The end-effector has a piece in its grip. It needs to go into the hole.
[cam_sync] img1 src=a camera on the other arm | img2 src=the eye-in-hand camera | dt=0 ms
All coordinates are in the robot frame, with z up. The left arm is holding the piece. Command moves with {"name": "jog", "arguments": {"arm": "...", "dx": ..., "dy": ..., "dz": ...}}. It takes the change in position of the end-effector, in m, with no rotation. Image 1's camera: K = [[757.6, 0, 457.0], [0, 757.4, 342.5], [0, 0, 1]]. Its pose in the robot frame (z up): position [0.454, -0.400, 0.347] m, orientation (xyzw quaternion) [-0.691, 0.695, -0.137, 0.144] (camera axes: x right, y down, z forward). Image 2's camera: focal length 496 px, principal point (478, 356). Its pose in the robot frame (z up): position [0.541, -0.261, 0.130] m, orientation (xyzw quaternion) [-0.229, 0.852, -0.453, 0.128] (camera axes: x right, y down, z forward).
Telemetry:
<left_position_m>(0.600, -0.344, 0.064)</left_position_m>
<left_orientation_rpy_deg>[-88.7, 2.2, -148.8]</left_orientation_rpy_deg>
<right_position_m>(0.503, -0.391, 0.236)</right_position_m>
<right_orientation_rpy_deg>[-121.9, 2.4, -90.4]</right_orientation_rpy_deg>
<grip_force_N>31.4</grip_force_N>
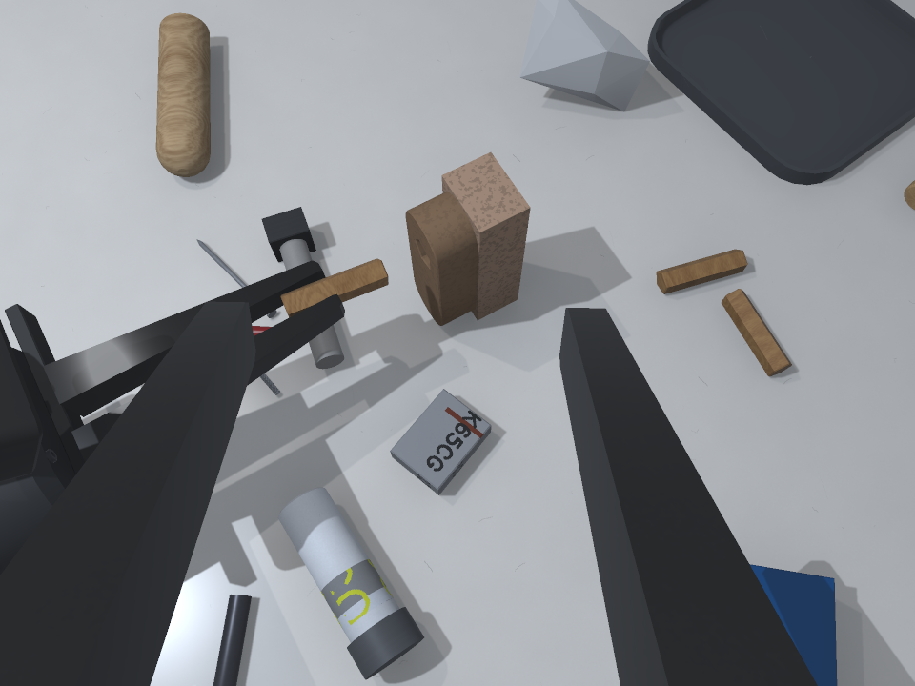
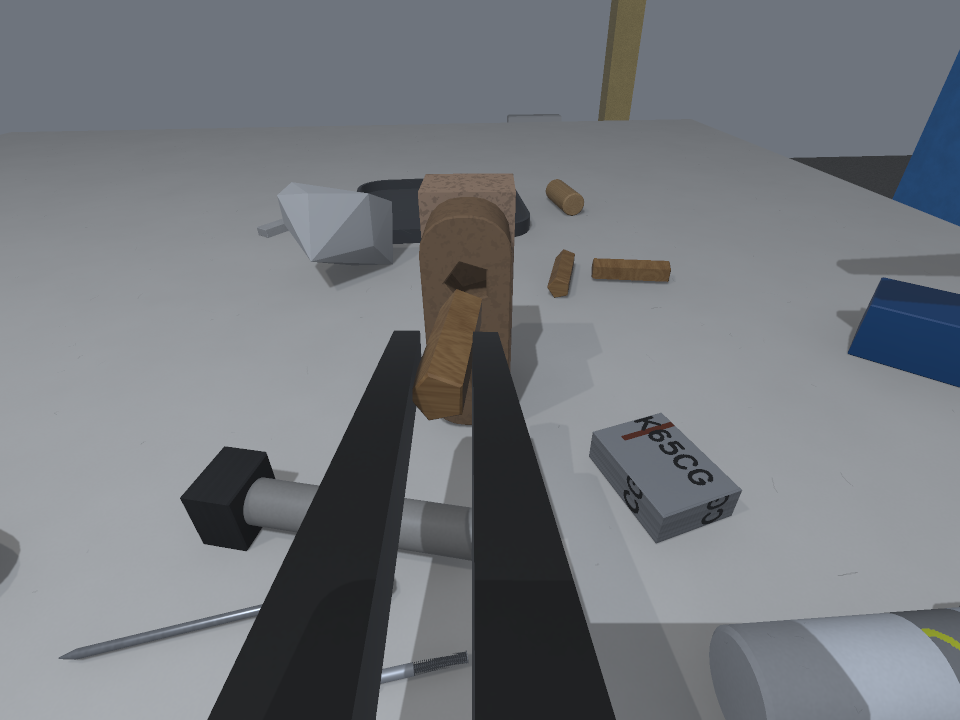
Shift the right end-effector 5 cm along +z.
{"name": "jog", "arguments": {"arm": "right", "dx": 0.000, "dy": 0.000, "dz": 0.050}}

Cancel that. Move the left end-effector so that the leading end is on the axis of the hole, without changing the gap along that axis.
{"name": "jog", "arguments": {"arm": "left", "dx": 0.000, "dy": 0.000, "dz": -0.001}}
